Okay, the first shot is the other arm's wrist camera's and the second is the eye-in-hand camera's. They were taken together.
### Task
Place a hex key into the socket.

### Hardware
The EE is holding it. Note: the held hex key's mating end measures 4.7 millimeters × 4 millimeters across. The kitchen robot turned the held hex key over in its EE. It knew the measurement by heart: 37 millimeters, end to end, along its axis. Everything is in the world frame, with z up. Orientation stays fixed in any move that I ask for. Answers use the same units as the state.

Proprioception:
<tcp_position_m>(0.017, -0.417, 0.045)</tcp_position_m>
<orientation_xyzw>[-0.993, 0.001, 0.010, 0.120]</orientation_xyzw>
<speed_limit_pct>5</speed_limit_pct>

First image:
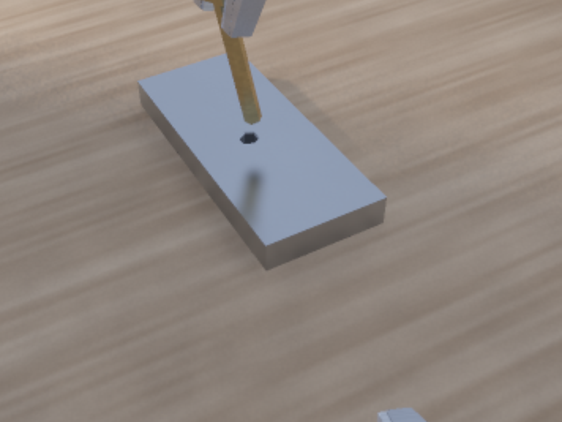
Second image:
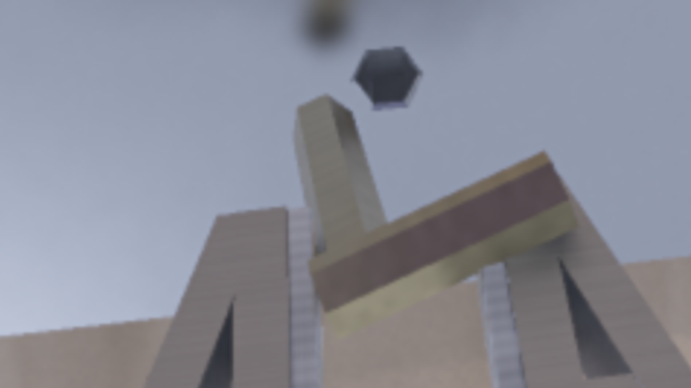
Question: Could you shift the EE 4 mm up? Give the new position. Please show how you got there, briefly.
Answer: Now at (0.017, -0.417, 0.045)
Move by (0.000, 0.000, 0.004)
x: 0.017 + 0.000 = 0.017
y: -0.417 + 0.000 = -0.417
z: 0.045 + 0.004 = 0.049
Answer: (0.017, -0.417, 0.049)
